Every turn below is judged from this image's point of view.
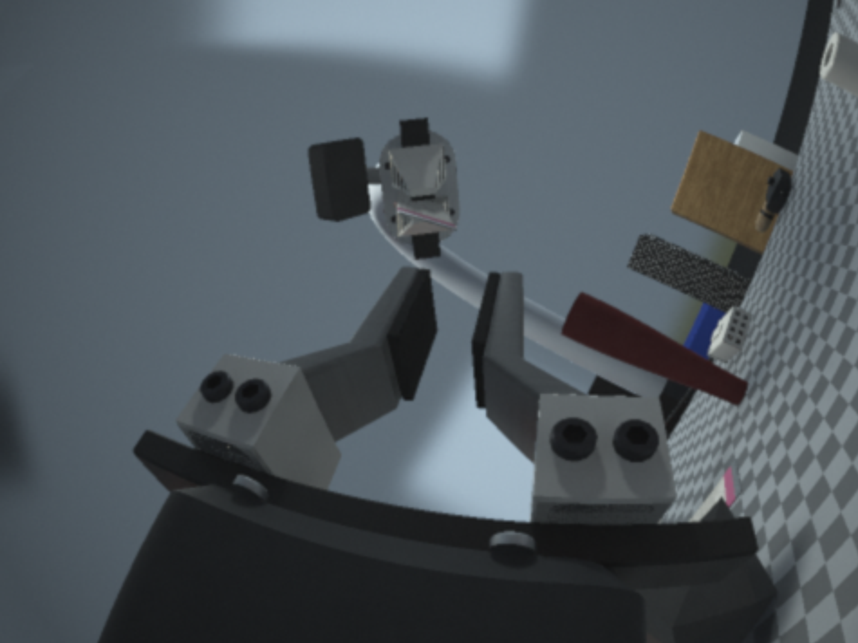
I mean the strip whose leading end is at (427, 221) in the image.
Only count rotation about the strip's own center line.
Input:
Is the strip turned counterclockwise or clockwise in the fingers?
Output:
Clockwise

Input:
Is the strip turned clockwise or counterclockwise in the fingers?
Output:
Clockwise
